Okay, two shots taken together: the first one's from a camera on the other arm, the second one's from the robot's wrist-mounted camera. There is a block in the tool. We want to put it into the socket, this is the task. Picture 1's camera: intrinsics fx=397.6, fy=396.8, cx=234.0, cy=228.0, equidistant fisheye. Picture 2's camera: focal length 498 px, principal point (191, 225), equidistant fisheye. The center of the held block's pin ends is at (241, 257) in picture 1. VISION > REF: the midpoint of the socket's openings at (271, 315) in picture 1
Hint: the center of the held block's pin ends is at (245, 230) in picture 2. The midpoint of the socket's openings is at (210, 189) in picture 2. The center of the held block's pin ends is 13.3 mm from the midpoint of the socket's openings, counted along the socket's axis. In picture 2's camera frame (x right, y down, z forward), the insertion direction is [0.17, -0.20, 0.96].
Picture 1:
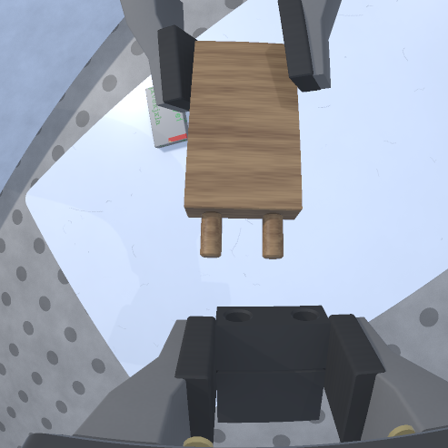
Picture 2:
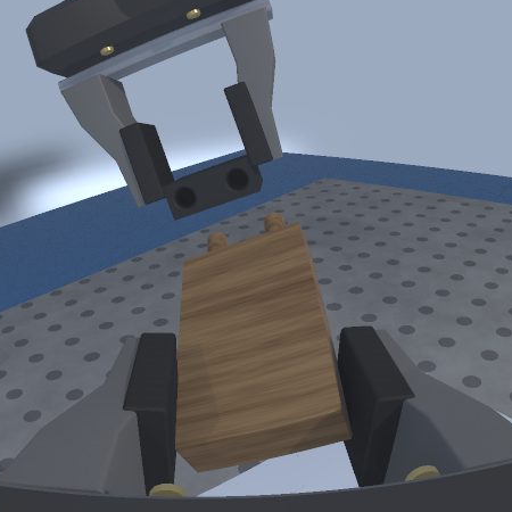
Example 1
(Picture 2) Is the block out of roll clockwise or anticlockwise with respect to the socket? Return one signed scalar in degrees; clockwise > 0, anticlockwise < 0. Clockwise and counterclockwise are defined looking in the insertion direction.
-1

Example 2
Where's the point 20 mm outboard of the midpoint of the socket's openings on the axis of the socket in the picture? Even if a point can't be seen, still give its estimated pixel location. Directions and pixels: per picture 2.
(201, 197)

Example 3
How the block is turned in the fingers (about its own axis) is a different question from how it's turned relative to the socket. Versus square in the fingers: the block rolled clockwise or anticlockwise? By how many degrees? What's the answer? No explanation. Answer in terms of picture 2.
anticlockwise, 22 deg

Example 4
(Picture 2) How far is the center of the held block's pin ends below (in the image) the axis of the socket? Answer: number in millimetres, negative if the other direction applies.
11.7

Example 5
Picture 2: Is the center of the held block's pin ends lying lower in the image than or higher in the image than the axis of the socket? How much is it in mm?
lower, 11.7 mm

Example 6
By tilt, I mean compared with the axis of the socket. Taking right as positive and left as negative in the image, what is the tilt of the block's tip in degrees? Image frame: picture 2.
-7°

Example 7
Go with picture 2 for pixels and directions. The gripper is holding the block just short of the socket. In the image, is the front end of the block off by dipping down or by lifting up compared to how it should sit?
up

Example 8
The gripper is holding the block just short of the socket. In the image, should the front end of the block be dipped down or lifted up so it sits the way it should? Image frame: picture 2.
down

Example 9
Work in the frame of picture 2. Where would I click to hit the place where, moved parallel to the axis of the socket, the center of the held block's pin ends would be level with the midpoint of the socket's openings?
(247, 222)

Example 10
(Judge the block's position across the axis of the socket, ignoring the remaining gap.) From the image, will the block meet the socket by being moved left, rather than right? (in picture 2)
Yes

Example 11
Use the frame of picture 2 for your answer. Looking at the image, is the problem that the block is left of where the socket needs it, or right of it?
It's right of it.

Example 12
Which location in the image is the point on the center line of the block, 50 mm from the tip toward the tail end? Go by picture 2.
(255, 342)

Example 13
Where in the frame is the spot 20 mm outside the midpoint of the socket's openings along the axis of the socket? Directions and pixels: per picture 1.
(273, 251)

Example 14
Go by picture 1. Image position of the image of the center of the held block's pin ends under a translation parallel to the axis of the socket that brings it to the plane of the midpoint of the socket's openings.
(241, 295)

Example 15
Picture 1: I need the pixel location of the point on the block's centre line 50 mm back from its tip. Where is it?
(243, 119)
